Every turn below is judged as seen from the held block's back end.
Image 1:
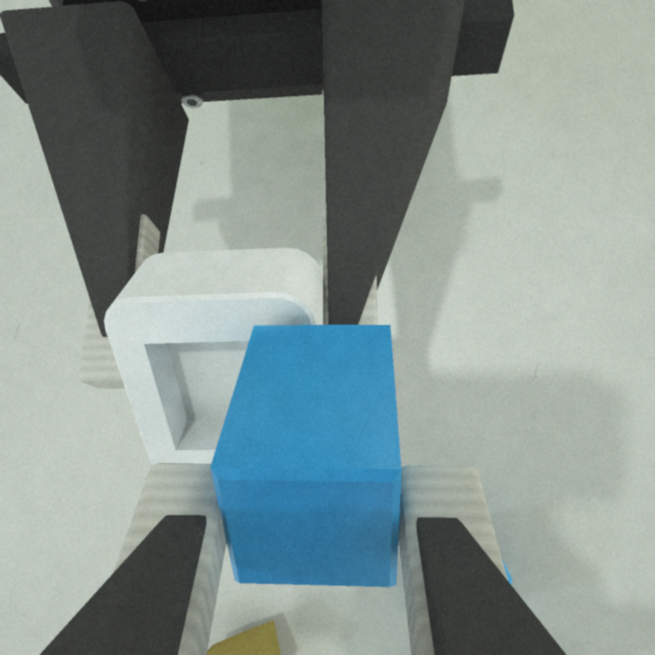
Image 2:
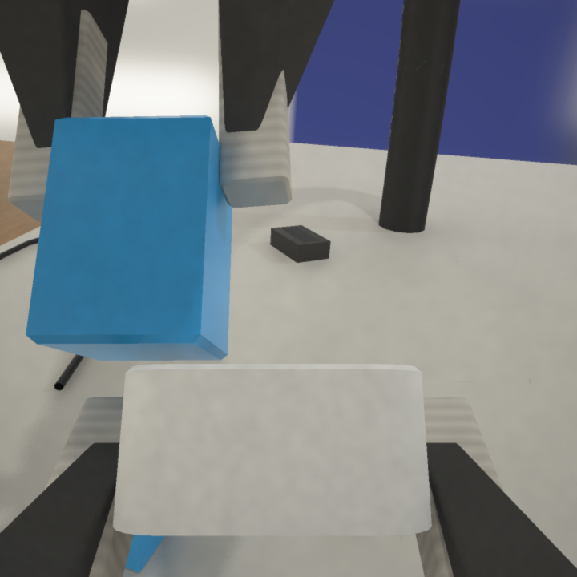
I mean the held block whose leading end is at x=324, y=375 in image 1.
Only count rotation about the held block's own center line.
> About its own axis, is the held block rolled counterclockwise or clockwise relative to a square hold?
Counterclockwise
